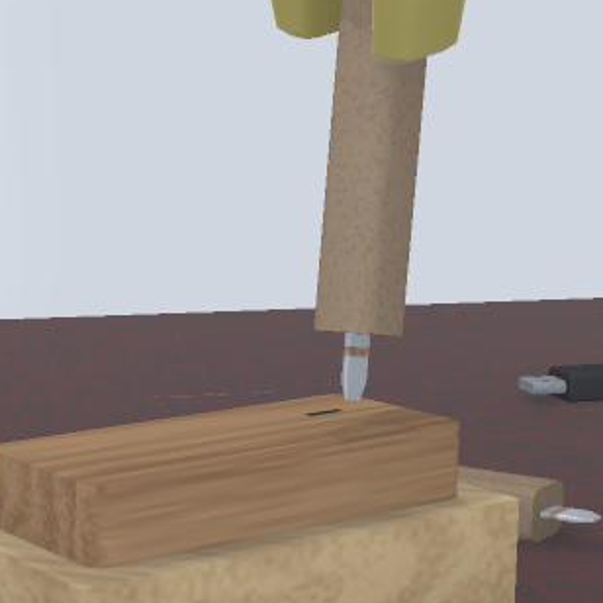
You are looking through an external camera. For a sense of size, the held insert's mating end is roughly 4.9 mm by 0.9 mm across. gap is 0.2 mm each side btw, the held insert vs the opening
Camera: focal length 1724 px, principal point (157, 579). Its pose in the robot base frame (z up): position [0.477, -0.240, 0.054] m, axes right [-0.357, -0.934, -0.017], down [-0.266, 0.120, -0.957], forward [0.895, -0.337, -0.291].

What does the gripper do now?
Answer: Swing the held insert's rear end 4° left and 9° toward the camera, pivoting on its bottom. Turn it 20° clockwise, as seen from its rear end. Shift the held insert 3 mm left and 5 mm away from the camera. Then push it straight in.
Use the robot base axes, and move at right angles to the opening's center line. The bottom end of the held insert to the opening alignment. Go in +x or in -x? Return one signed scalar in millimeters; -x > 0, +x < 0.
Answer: -6
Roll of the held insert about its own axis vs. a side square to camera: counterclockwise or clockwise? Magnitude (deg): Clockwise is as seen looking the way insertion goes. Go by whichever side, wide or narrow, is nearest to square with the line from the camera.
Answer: 30° clockwise
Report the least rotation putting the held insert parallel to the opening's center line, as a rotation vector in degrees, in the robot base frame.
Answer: [-8, -7, 0]
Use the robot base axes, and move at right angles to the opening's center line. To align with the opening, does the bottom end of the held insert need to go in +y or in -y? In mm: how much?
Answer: 1 mm +y
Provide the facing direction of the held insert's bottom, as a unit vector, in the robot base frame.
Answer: [-0.11, 0.14, -0.98]
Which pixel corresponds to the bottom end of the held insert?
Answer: (352, 400)
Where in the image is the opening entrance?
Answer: (323, 412)
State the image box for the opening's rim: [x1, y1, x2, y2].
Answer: [305, 409, 342, 415]
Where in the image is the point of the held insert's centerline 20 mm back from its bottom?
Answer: (367, 224)
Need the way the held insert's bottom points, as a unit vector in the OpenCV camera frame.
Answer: [-0.07, 0.99, 0.14]
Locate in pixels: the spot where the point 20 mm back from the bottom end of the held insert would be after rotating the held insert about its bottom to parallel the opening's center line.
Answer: (355, 224)
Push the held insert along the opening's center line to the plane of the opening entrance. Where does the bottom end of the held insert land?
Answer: (351, 421)
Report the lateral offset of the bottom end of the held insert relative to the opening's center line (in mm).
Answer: 6
